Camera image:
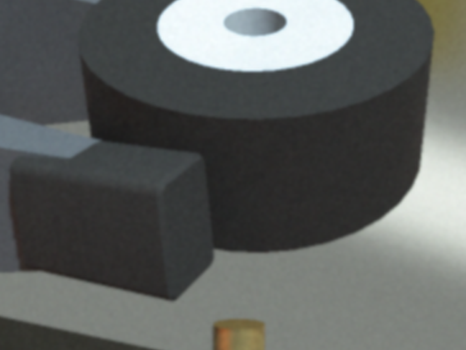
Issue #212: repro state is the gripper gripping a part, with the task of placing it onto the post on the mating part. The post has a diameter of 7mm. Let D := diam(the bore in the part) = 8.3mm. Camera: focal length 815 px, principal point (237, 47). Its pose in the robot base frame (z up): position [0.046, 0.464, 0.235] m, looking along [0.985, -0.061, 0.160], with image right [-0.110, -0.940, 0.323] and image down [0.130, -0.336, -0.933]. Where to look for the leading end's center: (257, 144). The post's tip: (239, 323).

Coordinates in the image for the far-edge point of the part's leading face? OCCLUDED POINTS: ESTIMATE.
(253, 64)
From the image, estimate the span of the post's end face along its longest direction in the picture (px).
52 px
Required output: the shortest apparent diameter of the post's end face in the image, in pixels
11 px
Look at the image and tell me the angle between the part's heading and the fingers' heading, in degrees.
99°
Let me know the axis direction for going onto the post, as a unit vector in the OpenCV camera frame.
[0.00, 0.99, -0.13]
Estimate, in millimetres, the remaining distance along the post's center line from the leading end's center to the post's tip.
23.8 mm
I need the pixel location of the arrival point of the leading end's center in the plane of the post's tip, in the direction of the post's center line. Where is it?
(257, 319)
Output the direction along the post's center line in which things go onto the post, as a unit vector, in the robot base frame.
[0.00, -0.33, -0.95]
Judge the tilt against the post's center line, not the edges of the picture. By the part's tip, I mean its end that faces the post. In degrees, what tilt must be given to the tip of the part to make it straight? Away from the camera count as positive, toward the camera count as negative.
-36°
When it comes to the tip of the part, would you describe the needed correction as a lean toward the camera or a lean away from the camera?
Toward
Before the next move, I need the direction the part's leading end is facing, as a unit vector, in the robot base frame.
[0.58, -0.35, -0.74]
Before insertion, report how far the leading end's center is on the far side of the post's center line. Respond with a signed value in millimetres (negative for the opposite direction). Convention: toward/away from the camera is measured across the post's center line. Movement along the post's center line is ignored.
2.7
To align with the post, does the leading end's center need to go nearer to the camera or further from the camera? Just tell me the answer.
nearer
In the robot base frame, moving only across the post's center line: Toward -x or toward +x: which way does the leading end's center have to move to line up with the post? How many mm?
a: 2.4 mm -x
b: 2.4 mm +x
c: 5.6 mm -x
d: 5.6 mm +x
a
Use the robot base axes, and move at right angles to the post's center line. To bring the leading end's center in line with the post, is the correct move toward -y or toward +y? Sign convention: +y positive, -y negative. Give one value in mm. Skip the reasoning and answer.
2.7
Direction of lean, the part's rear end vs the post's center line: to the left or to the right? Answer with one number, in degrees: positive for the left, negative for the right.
1
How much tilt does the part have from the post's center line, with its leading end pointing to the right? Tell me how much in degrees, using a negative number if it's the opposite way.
1
